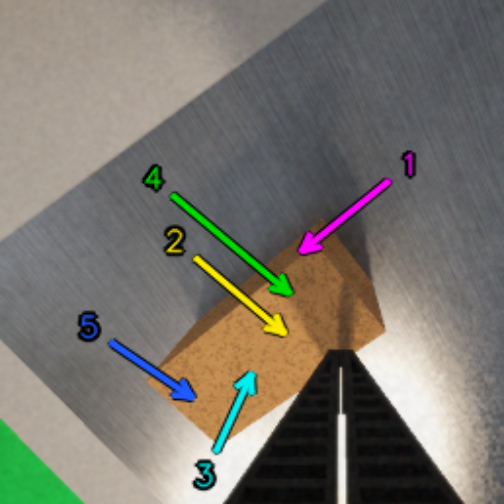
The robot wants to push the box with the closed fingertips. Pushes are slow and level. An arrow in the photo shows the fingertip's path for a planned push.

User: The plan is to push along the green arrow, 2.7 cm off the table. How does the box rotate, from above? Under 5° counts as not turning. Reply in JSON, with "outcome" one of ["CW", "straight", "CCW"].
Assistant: {"outcome": "CW"}
